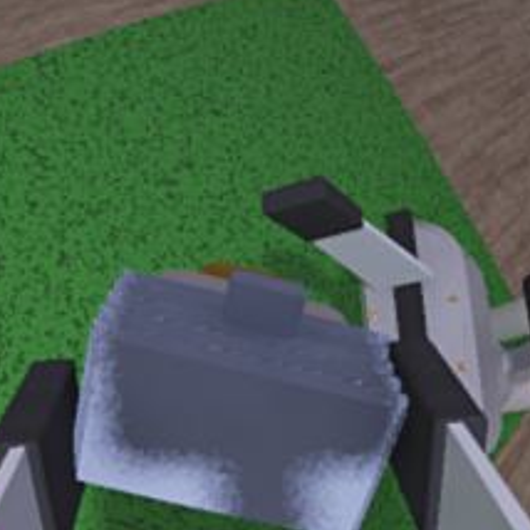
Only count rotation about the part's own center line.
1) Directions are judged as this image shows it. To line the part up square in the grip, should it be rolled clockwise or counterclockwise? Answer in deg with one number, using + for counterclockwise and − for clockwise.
16
